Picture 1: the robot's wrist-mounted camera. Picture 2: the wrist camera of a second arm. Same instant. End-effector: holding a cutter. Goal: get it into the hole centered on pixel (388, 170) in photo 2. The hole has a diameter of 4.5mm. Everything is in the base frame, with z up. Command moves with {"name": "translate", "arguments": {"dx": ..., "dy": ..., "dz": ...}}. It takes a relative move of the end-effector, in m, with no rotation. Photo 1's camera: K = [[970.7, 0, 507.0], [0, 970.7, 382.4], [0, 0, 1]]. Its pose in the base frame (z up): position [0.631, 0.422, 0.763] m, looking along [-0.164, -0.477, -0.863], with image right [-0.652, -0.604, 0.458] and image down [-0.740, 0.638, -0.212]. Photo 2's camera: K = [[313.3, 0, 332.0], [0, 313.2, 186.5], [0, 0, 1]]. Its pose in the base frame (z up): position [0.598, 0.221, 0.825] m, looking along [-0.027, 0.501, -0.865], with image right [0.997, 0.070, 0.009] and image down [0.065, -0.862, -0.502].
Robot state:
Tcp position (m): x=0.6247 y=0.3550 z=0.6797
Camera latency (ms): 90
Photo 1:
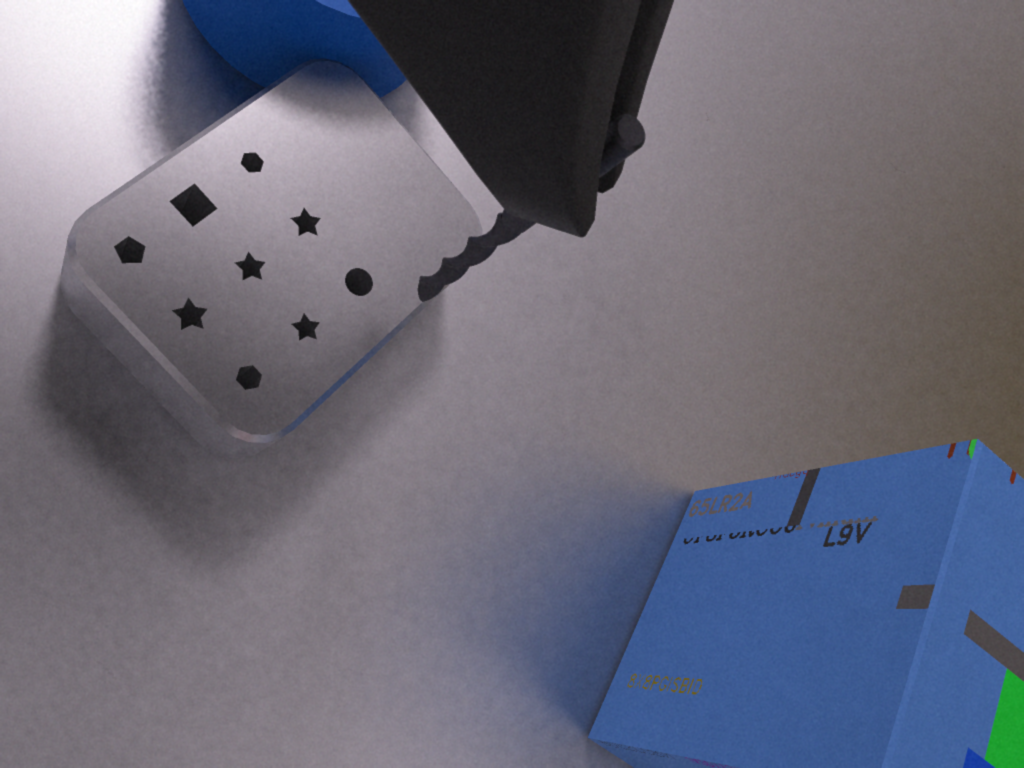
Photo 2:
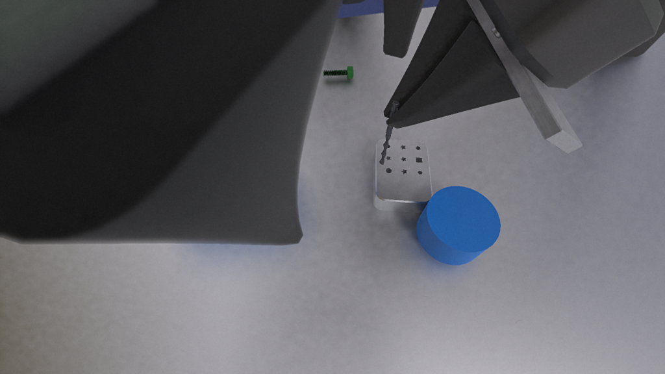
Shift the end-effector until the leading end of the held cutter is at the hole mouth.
{"name": "translate", "arguments": {"dx": 0.0071, "dy": 0.0014, "dz": -0.0110}}
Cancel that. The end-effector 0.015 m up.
{"name": "translate", "arguments": {"dx": 0.0000, "dy": 0.0000, "dz": 0.0150}}
